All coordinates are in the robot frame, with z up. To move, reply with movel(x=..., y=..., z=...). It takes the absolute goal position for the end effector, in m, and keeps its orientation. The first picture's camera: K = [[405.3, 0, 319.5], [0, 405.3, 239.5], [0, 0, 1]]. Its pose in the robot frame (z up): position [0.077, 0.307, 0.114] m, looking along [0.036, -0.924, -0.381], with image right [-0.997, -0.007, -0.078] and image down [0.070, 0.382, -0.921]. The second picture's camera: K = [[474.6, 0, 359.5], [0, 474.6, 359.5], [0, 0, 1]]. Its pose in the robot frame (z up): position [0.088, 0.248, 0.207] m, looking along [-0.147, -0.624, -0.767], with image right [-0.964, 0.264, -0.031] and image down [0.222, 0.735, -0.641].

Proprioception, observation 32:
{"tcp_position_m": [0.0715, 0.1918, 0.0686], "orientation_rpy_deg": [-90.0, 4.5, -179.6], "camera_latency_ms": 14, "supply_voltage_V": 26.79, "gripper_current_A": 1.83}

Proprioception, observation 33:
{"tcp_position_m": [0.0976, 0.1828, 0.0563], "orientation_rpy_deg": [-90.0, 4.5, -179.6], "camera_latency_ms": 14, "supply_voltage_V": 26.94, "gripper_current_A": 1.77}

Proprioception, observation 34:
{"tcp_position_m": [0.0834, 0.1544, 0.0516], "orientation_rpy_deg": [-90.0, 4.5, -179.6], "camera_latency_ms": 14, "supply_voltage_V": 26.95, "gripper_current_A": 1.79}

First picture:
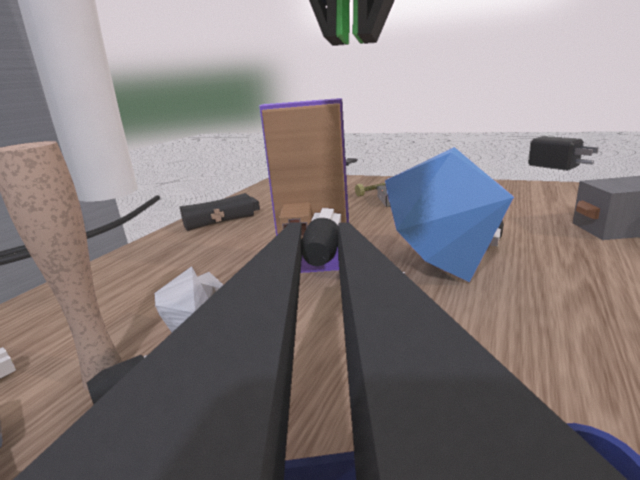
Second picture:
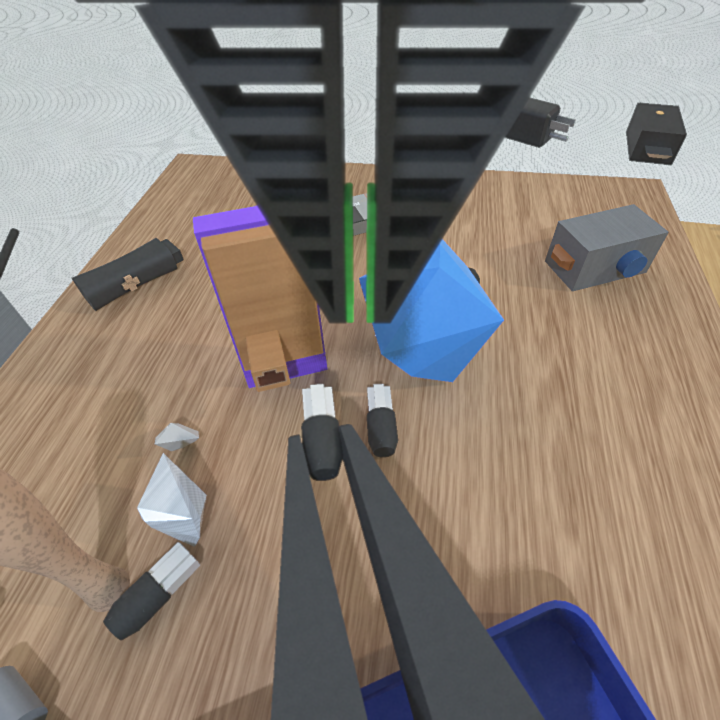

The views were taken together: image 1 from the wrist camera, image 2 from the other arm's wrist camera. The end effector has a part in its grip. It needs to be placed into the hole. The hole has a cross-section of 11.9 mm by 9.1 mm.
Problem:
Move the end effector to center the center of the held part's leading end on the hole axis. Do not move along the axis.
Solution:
movel(x=0.1007, y=0.1545, z=0.0396)
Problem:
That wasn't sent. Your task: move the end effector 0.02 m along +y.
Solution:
movel(x=0.0834, y=0.1744, z=0.0516)
